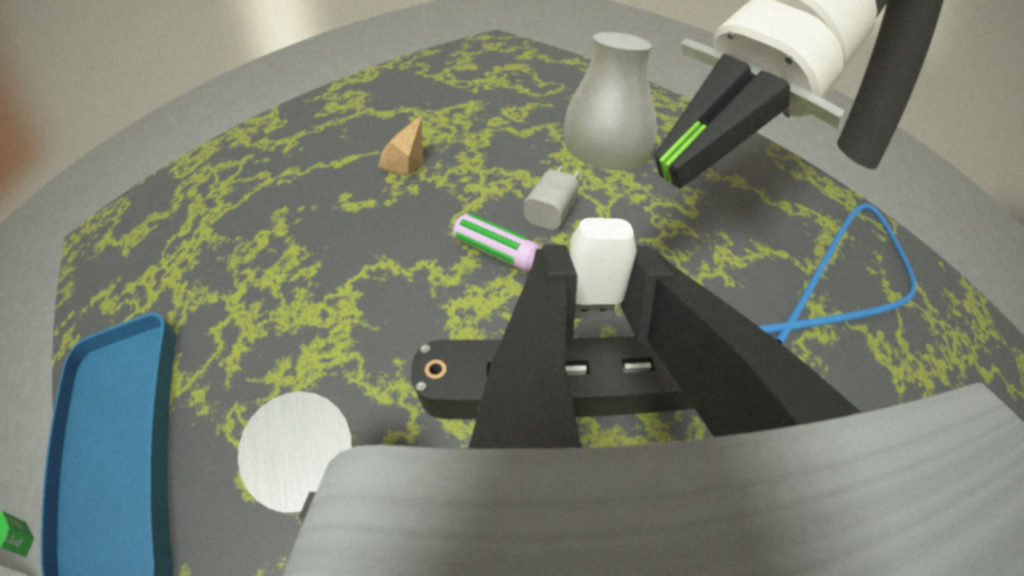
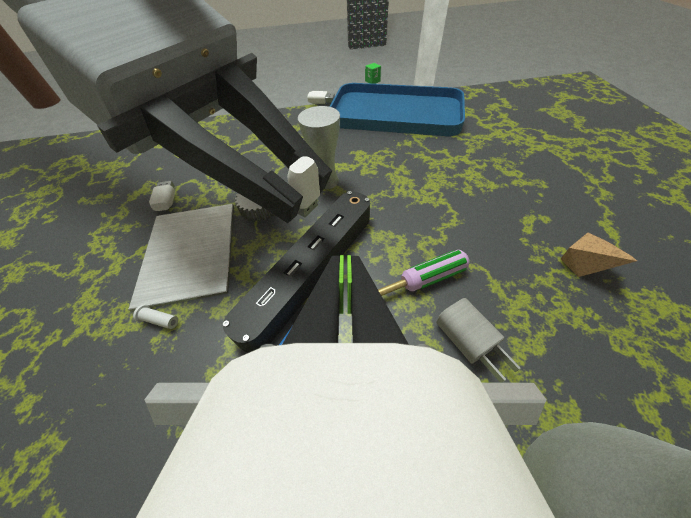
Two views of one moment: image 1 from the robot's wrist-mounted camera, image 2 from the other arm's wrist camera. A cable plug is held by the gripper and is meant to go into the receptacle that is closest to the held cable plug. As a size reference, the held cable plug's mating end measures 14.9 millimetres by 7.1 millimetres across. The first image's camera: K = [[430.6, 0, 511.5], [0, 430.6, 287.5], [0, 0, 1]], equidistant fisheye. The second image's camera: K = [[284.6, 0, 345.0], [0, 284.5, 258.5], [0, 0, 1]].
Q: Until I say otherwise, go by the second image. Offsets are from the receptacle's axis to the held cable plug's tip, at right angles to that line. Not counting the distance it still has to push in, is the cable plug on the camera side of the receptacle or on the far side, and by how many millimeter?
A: On the camera side, 2.0 mm.

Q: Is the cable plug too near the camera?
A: Yes

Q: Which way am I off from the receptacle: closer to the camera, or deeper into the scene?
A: Closer to the camera.

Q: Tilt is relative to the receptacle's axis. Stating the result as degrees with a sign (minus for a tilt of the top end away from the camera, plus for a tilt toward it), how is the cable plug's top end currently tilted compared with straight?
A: +3°

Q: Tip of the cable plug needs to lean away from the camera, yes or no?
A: No

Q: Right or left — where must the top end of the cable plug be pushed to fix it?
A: It must be pushed to the left.

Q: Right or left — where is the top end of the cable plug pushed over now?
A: It is pushed over to the right.

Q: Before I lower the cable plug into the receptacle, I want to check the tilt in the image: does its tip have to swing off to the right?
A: Yes

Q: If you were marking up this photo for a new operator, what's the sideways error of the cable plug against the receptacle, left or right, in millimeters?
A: Left, 1.1 mm
